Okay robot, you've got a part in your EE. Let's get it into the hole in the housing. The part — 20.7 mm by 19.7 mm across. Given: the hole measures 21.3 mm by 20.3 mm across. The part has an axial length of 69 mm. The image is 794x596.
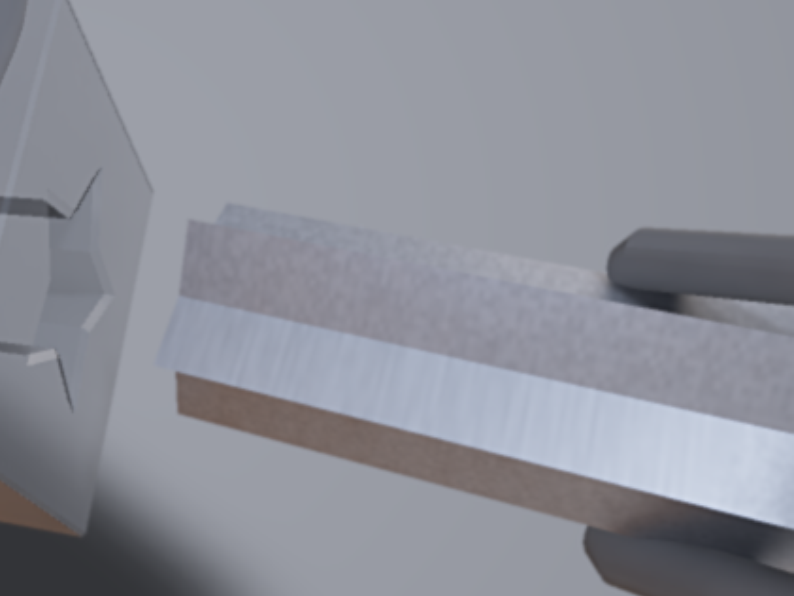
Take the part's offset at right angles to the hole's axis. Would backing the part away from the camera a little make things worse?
Yes

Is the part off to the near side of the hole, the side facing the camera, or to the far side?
far

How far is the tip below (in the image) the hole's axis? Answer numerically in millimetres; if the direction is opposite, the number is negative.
+0.5

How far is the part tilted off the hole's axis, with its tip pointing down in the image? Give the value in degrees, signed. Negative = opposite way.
-6.8

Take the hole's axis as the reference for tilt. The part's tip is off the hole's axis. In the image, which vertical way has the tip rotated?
Up

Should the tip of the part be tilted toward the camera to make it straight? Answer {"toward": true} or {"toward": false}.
{"toward": true}

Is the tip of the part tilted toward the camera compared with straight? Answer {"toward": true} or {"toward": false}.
{"toward": false}
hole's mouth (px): x=75, y=285
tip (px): x=194, y=303
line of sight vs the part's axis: 75.8 degrees
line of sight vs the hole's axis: 71.3 degrees
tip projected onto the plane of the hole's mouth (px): x=91, y=292
